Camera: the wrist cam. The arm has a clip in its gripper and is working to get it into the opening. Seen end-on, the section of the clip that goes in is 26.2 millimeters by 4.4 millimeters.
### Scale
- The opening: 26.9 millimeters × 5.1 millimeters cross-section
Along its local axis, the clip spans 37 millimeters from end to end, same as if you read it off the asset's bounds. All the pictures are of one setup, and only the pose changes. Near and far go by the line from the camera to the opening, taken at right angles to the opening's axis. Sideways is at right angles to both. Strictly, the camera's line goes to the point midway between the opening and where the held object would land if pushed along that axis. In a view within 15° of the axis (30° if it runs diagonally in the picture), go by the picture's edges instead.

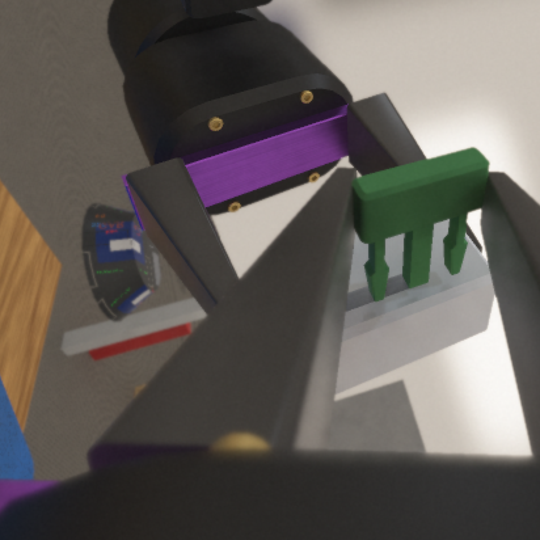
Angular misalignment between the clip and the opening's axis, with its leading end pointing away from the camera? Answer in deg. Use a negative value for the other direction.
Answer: 0
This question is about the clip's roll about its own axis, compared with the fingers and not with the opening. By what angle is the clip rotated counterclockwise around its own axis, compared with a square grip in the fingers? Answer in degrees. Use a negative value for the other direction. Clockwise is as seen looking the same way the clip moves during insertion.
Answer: 25
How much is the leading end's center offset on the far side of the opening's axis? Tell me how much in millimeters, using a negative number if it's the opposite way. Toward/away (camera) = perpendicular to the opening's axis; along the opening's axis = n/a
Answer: 1.1
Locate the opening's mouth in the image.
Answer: (377, 291)

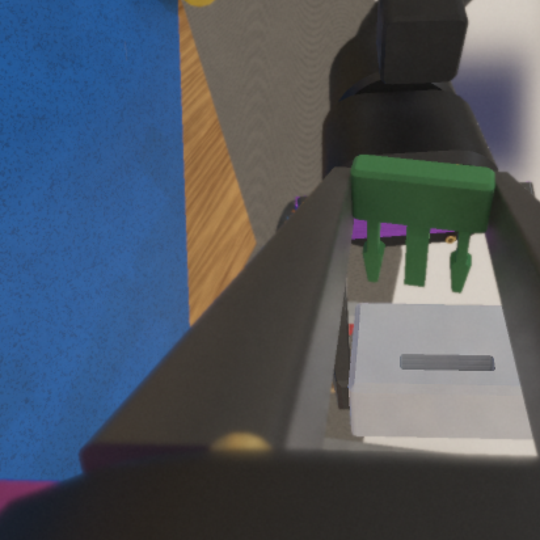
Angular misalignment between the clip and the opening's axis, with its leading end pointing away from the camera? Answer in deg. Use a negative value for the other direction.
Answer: 4
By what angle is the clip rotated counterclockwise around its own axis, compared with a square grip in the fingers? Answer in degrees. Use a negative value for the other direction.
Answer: -7
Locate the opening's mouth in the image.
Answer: (447, 362)

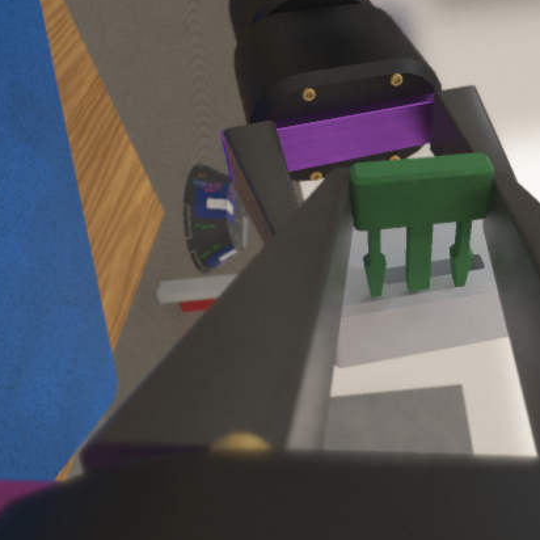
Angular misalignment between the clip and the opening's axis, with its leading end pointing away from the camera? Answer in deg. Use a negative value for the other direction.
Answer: -4
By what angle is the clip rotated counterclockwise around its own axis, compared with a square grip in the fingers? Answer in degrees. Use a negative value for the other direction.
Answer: 10
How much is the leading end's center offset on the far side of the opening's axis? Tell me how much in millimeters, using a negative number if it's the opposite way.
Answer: -7.1
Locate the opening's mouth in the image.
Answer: (433, 268)

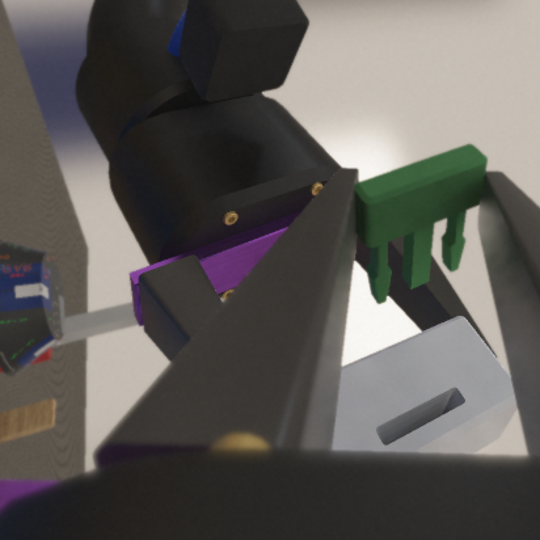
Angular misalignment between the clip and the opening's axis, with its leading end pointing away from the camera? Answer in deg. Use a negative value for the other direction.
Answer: 6
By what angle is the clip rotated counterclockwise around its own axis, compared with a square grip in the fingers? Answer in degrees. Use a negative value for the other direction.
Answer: 30
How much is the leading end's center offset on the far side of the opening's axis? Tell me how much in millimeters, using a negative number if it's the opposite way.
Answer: 11.4
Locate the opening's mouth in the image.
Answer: (422, 414)

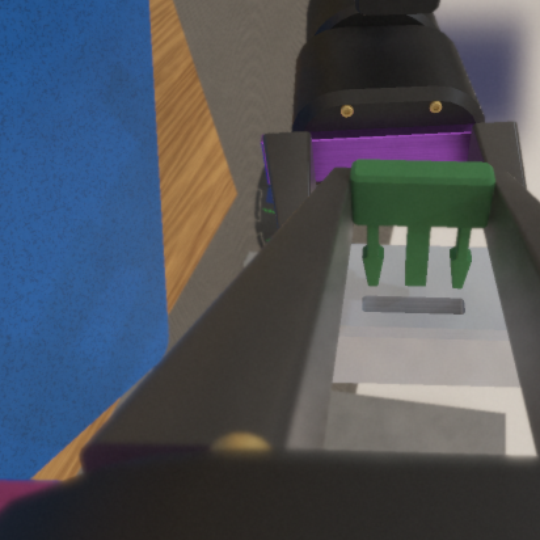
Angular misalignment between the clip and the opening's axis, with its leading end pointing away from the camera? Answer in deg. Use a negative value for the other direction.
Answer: 0
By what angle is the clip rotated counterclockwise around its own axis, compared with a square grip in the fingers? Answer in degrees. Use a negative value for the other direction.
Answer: 0
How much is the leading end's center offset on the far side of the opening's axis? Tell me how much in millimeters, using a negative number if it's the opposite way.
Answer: 0.0
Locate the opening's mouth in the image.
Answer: (413, 304)
